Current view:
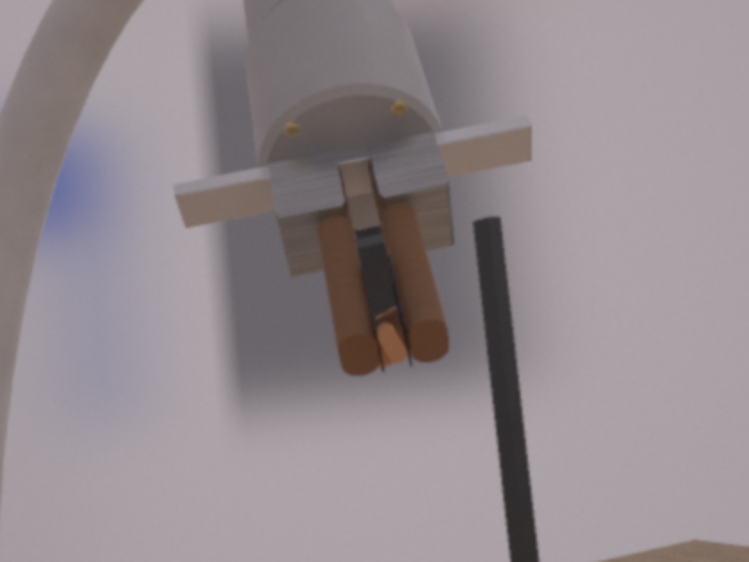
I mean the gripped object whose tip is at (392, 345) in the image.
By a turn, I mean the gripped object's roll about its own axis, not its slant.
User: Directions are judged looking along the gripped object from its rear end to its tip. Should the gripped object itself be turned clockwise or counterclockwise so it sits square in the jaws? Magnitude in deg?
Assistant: counterclockwise, 18°
